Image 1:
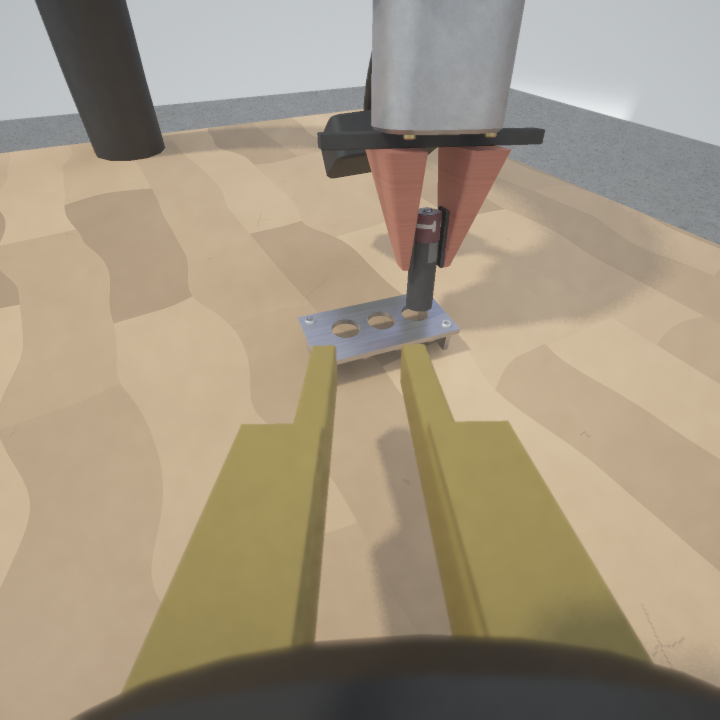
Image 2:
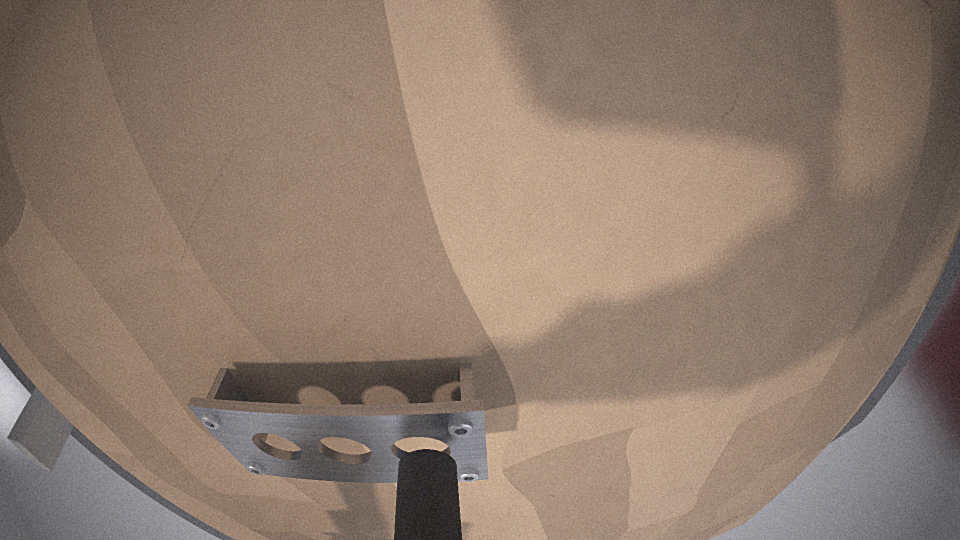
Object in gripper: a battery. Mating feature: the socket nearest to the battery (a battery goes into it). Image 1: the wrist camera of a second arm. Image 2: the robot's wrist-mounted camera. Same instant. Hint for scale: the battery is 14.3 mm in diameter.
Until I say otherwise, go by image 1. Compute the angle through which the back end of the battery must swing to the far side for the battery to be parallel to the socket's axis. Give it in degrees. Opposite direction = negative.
-10
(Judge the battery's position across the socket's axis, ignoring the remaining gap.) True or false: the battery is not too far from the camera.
False
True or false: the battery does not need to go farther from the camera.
True
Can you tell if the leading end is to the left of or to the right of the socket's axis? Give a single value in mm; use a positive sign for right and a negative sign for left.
1.5
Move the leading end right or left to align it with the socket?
left
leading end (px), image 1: (418, 306)
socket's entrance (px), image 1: (414, 312)
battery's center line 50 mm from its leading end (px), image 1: (427, 211)
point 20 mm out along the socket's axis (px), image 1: (419, 282)
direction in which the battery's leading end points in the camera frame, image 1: [0.00, 0.82, 0.57]
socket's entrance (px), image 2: (421, 451)
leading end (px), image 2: (427, 465)
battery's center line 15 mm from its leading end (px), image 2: (427, 517)
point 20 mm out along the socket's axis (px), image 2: (419, 525)
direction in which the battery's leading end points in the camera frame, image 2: [-0.10, -0.40, 0.91]
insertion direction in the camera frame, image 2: [-0.07, -0.57, 0.82]
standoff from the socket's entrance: 4.1 mm
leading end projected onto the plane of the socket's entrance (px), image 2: (427, 451)
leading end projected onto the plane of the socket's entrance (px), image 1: (417, 312)
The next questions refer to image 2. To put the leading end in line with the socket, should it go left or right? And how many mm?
left, 1.7 mm
